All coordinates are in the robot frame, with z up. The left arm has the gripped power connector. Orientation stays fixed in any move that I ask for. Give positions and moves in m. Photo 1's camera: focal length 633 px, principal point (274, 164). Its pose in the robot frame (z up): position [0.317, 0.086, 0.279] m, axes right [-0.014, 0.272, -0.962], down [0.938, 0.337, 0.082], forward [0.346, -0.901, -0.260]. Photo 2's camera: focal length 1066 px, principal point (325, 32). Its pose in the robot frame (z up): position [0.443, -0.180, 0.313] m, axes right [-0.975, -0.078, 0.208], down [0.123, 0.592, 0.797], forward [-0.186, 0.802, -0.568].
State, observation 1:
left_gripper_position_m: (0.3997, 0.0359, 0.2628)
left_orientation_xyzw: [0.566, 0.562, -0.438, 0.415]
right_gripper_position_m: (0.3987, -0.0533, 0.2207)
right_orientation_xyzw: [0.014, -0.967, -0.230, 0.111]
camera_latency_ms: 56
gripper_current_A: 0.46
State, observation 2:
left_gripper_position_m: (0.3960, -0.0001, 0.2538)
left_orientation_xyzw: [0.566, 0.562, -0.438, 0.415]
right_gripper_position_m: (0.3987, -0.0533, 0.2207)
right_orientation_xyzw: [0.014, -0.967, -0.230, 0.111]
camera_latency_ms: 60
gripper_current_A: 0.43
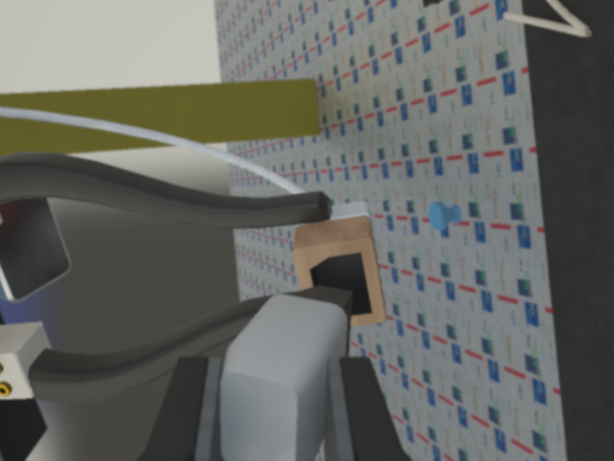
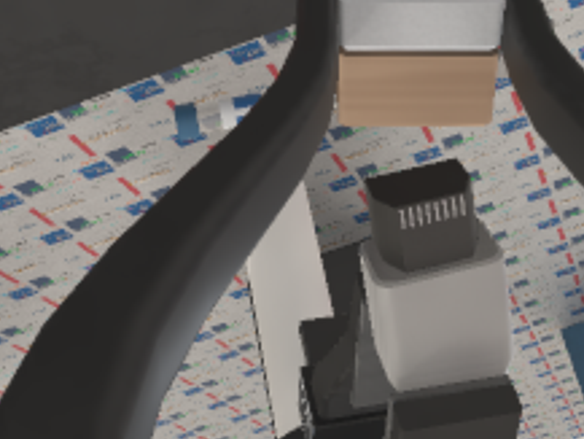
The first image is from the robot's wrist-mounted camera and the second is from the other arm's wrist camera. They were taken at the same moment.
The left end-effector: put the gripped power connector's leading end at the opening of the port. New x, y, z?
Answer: (0.3972, -0.0141, 0.2442)
